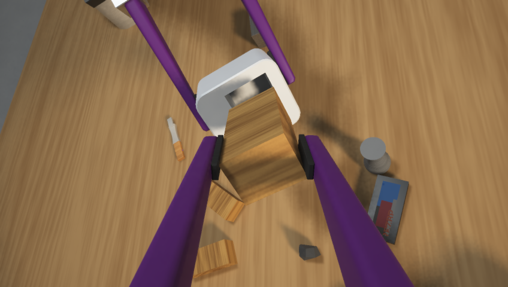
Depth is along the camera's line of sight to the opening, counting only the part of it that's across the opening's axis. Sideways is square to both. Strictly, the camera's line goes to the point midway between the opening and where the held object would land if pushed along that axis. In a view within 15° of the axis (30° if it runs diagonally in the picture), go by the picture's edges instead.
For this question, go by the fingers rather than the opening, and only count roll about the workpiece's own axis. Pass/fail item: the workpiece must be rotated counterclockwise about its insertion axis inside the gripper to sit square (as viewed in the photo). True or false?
False

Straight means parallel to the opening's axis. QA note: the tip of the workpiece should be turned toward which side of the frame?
Left

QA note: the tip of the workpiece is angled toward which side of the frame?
Right

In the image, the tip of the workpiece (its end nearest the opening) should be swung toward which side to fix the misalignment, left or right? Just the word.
left
